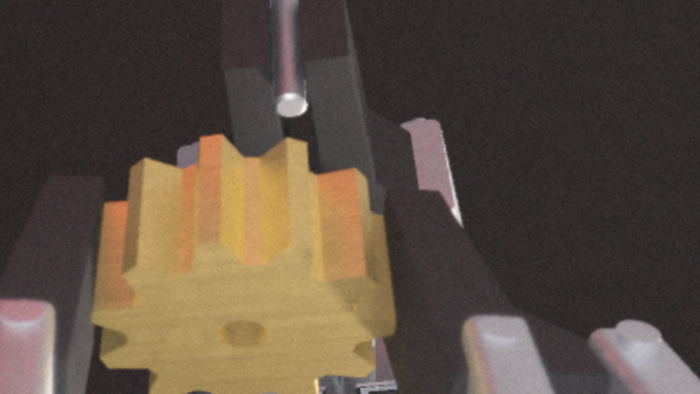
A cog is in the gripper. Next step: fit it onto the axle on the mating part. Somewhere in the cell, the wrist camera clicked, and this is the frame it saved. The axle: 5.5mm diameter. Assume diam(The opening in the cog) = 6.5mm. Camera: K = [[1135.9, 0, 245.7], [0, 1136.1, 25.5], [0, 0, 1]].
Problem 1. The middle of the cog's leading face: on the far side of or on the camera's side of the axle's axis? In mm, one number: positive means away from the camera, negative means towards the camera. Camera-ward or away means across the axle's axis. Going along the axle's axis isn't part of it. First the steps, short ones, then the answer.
Leading end at (242, 228), axle at (290, 107)
Gap along the axis ≈ 28.0 mm
Pushed straight on, it lands at (241, 89)
Its miss has a component of 19.3 px towards the camera
Scale that way ≈ 4.23 px/mm
Offset = 19.3 / 4.23 = 4.6 mm
Answer: -4.6
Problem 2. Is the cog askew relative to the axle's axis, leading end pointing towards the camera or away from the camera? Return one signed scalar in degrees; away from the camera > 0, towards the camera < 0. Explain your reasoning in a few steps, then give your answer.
If it were straight, the cog would be seen about 52° from end-on
It's seen about 52° from end-on
Its back end leans 52 - 52 = 0°
Answer: 0
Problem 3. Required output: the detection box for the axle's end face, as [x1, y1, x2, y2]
[277, 98, 303, 116]
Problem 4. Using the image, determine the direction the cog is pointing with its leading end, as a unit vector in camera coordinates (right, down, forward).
[-0.01, -0.67, 0.74]
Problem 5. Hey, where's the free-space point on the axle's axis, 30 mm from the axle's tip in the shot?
(297, 257)
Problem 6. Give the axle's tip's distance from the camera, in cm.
18.9 cm
